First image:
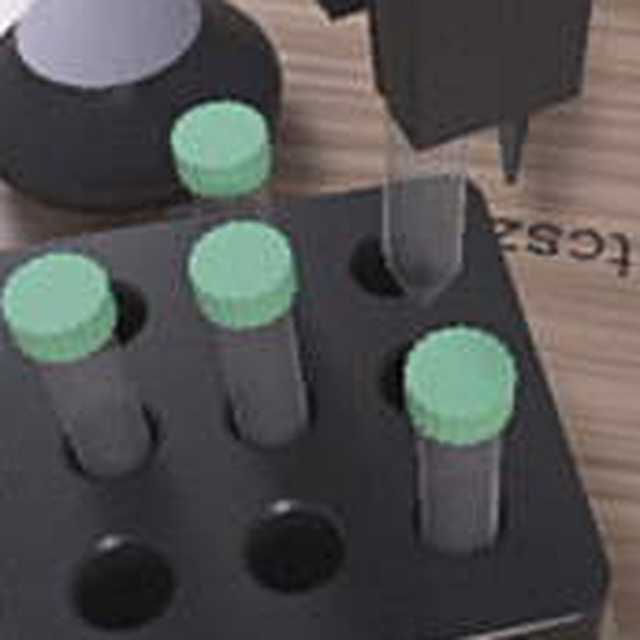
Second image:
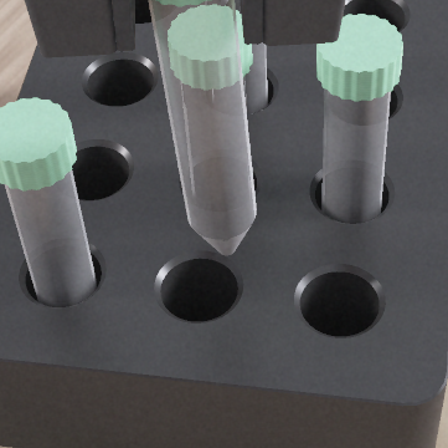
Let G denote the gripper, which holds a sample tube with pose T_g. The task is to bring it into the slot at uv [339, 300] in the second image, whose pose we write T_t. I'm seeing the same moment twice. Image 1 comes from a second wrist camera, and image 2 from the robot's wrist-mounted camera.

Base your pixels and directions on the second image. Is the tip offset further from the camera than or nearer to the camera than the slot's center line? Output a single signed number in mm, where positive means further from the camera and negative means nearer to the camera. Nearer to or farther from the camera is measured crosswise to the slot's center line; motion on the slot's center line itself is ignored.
1.1

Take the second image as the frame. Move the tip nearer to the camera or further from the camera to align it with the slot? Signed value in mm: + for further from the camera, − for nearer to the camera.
-1.1

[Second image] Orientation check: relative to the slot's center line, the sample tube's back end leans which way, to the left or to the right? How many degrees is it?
2 degrees left

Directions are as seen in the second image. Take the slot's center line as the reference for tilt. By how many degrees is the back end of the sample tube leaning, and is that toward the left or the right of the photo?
2°, toward the left.

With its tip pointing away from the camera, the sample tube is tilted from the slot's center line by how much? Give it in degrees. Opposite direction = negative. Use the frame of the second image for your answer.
1
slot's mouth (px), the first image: (393, 263)
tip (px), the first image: (422, 298)
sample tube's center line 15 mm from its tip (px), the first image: (424, 230)
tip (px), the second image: (227, 248)
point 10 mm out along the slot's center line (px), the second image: (341, 260)
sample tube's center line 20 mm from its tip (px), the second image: (214, 160)
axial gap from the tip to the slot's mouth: 11.7 mm
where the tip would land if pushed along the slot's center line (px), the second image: (230, 295)
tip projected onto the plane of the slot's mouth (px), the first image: (423, 348)

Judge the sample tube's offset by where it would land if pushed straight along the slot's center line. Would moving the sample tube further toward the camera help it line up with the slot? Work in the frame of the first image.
No
